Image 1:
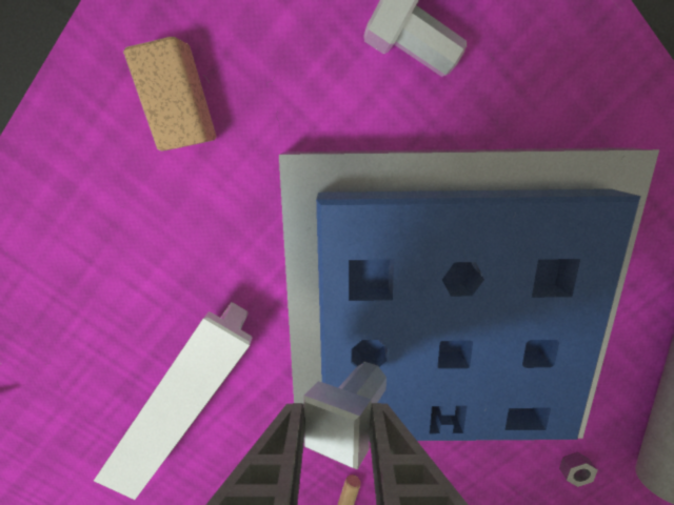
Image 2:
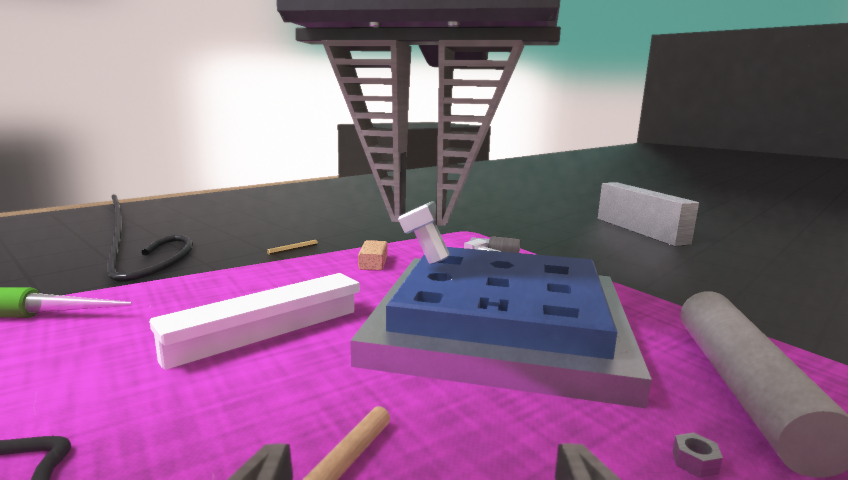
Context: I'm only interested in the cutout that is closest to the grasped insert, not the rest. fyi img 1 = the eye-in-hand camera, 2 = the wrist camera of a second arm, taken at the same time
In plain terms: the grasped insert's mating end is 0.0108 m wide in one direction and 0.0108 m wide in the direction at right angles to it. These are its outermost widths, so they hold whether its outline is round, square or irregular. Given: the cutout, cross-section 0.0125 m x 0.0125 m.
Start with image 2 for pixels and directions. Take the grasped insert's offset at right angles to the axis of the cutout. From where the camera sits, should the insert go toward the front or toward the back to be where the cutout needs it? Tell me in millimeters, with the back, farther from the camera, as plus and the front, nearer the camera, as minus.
+2 mm

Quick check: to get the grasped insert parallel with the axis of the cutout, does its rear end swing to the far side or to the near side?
Near side

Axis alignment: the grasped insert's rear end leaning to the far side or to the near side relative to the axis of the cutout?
Far side
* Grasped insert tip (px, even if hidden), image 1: [371, 377]
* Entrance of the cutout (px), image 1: [369, 355]
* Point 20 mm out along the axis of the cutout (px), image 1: [375, 395]
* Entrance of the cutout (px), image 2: [440, 276]
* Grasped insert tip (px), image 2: [440, 260]
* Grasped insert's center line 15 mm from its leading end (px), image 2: [427, 233]
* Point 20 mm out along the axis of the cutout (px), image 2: [441, 239]
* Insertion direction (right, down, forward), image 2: [-0.03, 0.96, 0.28]
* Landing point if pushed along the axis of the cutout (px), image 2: [439, 277]
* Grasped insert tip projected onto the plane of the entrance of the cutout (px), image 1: [369, 359]
